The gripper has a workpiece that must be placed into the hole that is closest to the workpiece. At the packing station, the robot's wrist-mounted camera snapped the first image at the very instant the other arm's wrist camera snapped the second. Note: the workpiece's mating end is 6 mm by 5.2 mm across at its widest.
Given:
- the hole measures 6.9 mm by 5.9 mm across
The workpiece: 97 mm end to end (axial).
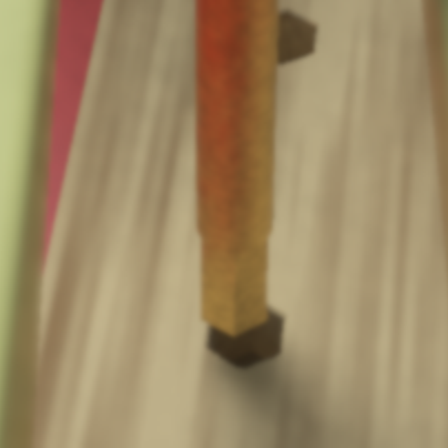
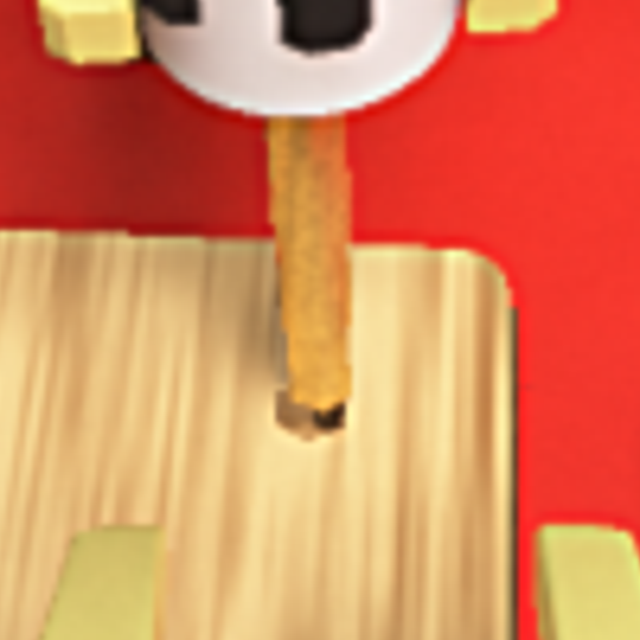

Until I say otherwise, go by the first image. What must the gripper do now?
Swing the workpiece's tail end 2° left, pivoting on its tip. Roll it 7° clockwise, as seen from its tail end. Shift the workpiece 0.9 mm right. Then push it straight in.
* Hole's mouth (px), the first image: [245, 331]
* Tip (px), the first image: [233, 307]
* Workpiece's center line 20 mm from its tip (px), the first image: [235, 132]
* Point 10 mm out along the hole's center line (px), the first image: [241, 250]
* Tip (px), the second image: [320, 386]
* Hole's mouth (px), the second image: [310, 407]
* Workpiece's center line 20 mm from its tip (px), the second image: [312, 239]
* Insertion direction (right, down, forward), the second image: [-0.01, 0.60, 0.80]
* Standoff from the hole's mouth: 3.0 mm
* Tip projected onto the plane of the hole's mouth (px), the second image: [320, 407]
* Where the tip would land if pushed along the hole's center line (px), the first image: [235, 331]

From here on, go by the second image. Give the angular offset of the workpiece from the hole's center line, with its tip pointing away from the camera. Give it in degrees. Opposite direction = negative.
+1

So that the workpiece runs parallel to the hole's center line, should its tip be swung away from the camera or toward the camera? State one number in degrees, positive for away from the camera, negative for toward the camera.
-1

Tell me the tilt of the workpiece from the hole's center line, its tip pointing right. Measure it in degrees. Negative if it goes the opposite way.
+2

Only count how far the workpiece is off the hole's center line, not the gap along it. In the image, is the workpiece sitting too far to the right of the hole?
Yes

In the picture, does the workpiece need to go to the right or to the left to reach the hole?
It needs to go to the left.
